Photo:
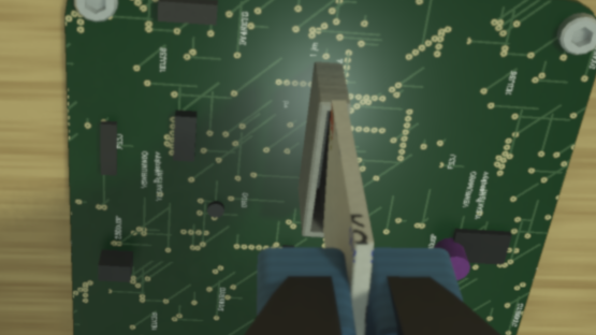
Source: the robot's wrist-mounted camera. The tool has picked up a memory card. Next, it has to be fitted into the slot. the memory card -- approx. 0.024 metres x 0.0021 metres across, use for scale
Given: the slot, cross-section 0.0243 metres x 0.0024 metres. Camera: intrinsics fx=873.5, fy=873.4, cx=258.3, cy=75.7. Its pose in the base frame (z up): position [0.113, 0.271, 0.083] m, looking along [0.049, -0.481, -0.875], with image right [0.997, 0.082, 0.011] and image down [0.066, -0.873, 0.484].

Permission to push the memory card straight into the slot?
Not yet. Roll the memory card 4° clockwise, as seen from its rear end. Move the memory card 1.5 mm left and 7.0 mm away from the camera. Then push it straight in.
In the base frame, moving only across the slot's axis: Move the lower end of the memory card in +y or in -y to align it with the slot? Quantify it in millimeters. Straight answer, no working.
-y, 7.1 mm
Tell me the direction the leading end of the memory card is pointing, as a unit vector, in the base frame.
[0.00, 0.00, -1.00]
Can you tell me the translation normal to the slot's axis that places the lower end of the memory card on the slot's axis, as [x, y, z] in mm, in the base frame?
[0.2, -7.1, 0.0]
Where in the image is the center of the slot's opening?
[325, 174]
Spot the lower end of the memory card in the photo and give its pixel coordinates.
[334, 167]
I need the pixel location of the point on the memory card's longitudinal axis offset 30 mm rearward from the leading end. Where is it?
[355, 309]
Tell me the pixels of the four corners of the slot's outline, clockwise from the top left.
[327, 110], [342, 111], [324, 232], [310, 232]
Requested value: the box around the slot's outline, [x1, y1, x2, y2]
[310, 110, 342, 232]
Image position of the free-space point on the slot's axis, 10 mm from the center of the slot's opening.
[330, 211]
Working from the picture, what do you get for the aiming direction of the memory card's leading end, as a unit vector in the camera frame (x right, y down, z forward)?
[-0.01, -0.48, 0.88]
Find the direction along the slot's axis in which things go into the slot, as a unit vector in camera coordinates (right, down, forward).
[-0.01, -0.48, 0.88]
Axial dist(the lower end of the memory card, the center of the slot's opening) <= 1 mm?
no
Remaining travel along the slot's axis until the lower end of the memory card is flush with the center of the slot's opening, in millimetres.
8.4 mm
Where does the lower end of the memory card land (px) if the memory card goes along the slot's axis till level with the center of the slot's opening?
[329, 137]
